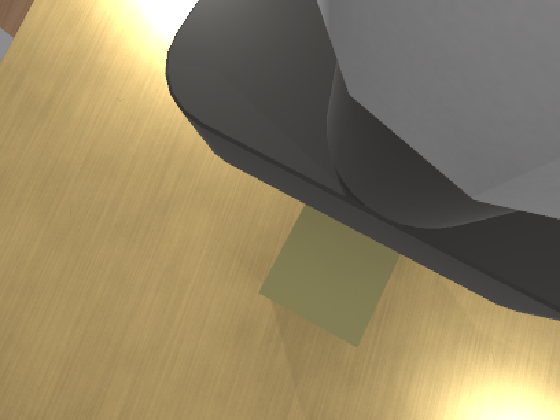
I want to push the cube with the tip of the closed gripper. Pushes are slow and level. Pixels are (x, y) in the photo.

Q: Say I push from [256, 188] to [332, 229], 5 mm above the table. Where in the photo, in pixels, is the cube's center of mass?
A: [328, 268]

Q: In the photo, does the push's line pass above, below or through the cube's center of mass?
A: Above it

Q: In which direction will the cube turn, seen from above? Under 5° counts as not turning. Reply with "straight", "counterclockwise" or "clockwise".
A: clockwise
